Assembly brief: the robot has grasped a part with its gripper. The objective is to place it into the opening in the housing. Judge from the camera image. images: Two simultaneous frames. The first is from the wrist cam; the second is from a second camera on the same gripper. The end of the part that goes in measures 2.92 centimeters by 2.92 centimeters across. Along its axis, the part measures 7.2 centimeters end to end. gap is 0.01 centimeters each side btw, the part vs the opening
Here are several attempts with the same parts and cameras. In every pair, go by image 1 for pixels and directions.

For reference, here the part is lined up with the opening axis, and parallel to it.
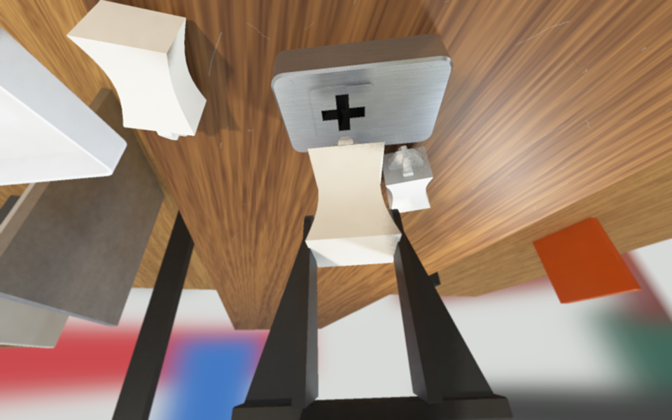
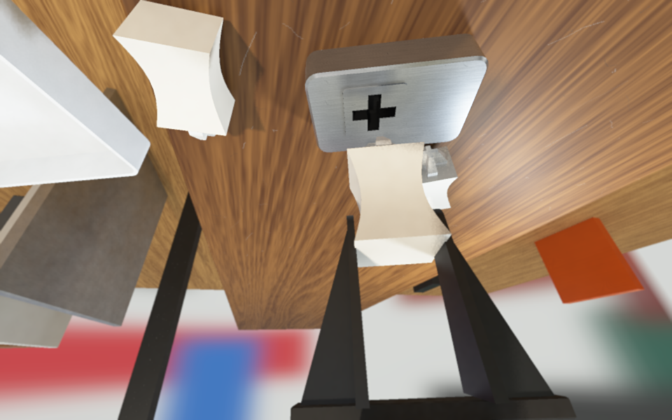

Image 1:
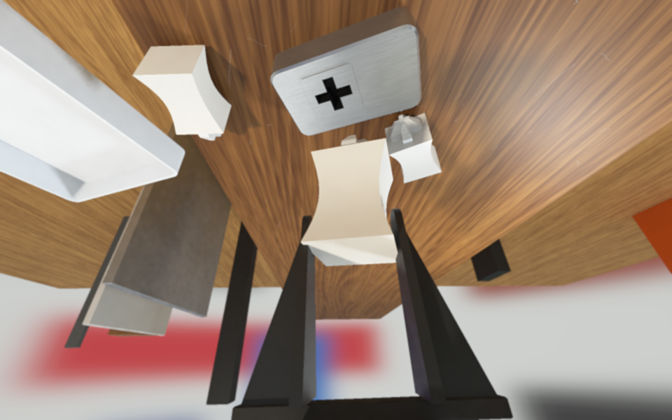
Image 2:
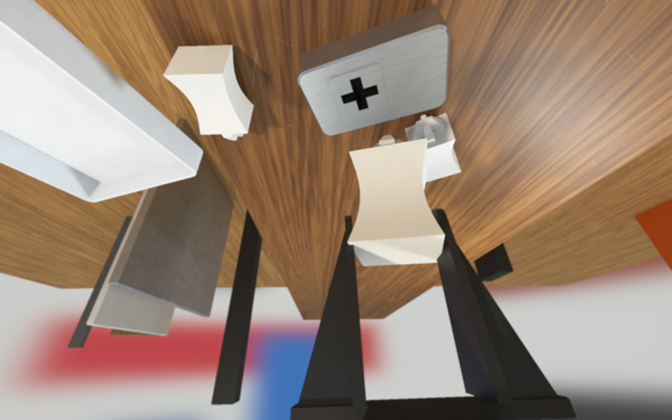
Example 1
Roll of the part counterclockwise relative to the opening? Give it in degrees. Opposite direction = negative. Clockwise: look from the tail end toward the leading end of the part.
-2
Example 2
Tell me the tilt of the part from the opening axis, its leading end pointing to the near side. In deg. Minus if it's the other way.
1
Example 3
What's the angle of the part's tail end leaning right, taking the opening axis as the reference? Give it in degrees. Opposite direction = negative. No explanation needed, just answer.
-3
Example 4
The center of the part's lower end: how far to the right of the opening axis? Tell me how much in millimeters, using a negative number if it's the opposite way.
13.4

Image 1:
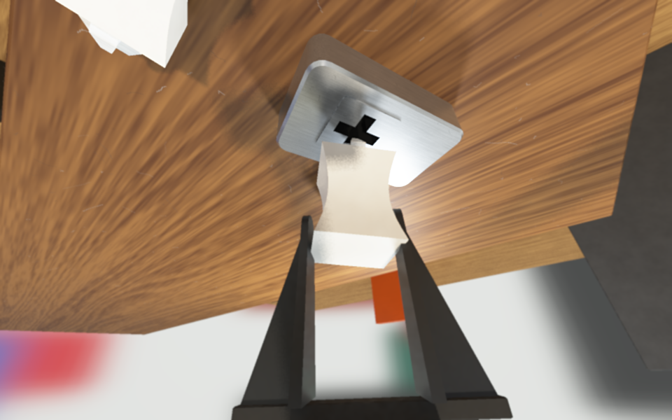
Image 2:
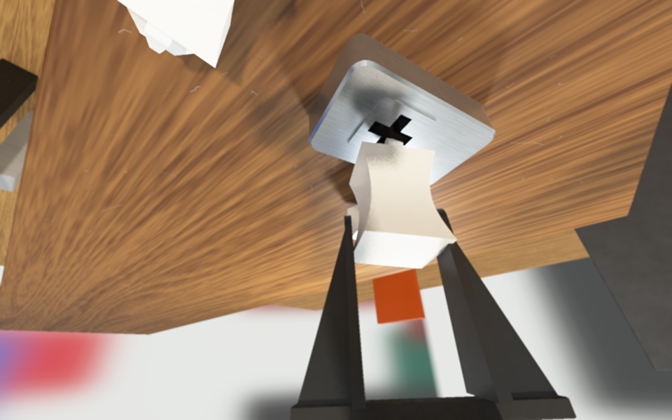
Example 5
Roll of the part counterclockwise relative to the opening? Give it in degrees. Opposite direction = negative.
20
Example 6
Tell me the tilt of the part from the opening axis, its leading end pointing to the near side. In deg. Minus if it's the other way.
-3
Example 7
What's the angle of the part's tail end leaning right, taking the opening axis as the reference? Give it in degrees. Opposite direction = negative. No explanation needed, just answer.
-4
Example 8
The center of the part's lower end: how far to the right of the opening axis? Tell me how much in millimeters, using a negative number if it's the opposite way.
-3.3

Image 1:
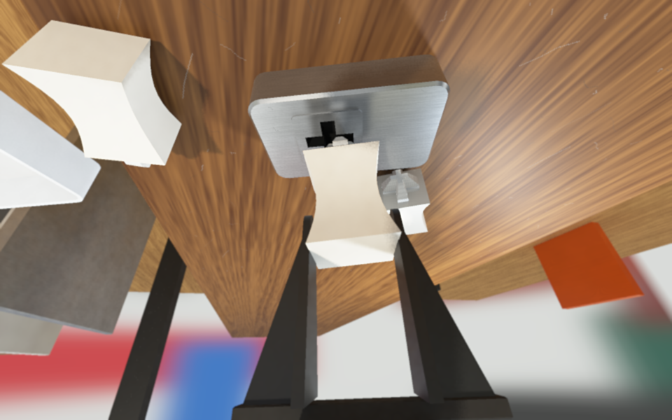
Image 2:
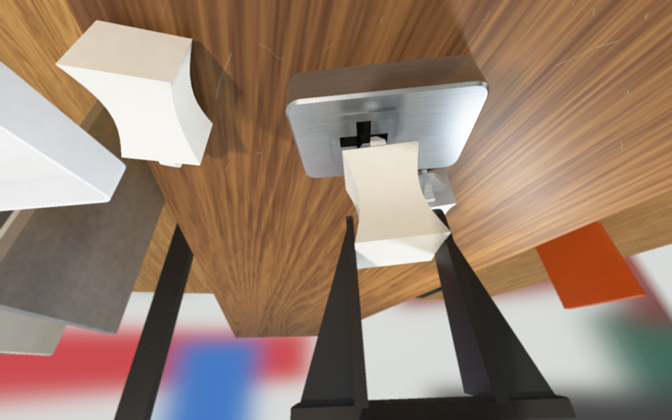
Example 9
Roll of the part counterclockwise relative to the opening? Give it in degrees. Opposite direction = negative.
0
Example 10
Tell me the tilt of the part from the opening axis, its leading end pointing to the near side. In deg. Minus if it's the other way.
1
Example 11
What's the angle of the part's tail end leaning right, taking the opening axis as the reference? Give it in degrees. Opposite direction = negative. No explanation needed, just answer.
3
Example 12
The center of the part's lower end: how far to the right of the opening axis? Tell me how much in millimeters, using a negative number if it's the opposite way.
6.1
